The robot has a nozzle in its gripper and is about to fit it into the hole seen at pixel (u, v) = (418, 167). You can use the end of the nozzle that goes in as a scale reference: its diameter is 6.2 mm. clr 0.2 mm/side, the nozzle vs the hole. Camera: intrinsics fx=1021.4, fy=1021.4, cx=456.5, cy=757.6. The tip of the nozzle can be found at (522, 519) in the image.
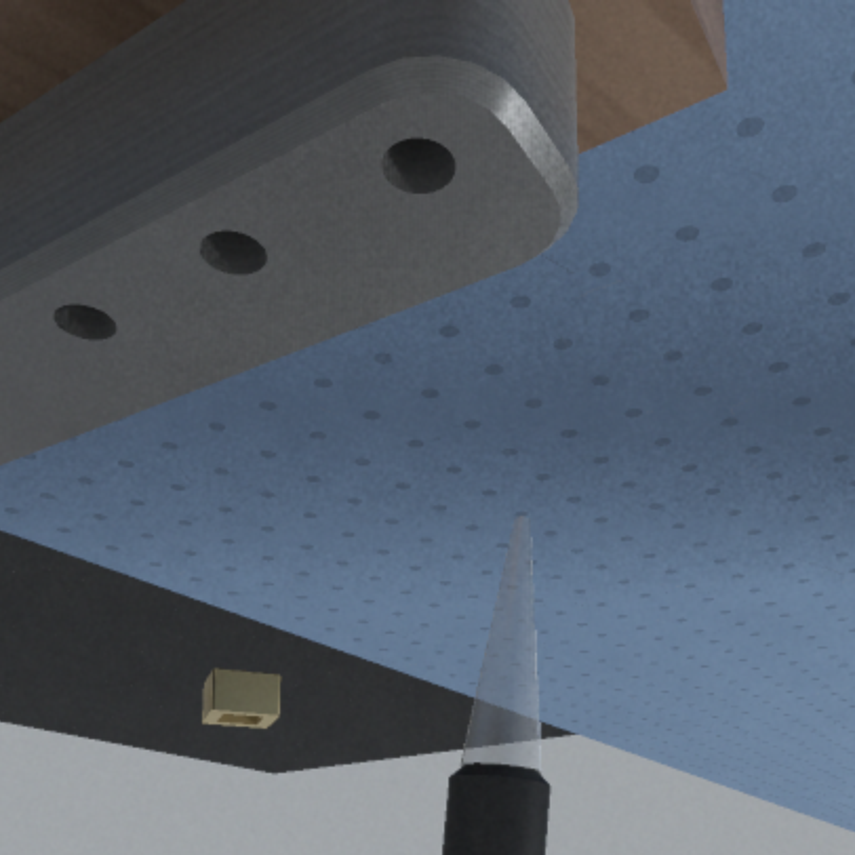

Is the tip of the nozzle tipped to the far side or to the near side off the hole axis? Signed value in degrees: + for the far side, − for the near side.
-3.1
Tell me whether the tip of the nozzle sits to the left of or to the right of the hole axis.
Right
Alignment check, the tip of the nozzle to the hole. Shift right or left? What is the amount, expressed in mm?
8.6 mm left
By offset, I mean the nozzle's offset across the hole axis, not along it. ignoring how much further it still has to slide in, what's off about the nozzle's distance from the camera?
it's too close
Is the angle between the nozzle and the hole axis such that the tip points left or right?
Right
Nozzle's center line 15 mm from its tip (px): (506, 707)
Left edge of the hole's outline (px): (381, 167)
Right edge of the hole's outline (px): (455, 166)
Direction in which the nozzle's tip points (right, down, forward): [0.09, -0.99, 0.13]
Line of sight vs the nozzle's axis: 69.4°
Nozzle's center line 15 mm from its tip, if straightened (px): (524, 706)
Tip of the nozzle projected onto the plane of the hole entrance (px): (517, 120)
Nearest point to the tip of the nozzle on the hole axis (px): (415, 545)
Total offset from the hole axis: 10.0 mm
